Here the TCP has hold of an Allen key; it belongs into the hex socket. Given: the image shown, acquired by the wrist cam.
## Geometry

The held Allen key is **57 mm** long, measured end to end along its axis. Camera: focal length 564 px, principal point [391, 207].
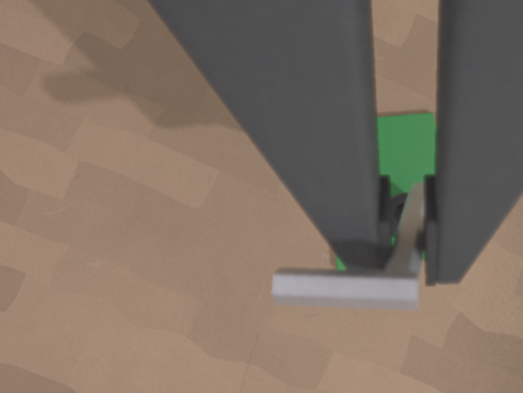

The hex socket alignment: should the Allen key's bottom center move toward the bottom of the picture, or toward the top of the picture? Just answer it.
down
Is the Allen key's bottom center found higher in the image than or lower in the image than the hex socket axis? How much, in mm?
5 mm higher
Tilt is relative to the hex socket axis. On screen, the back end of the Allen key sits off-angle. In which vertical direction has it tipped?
Down
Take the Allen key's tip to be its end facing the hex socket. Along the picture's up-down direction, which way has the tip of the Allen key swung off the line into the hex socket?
Upward
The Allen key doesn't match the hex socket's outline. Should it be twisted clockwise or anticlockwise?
anticlockwise
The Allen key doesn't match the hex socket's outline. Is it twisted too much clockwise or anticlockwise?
clockwise
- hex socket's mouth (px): [406, 214]
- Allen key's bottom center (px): [420, 192]
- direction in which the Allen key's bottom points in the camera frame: [0.11, -0.30, 0.95]
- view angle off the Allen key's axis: 16 degrees
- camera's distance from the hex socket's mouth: 14.1 cm
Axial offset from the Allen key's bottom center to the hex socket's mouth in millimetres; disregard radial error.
Hard to tell from nearly end-on: probably 0 to 14 mm. A side view would settle it.
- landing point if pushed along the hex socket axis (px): [417, 195]
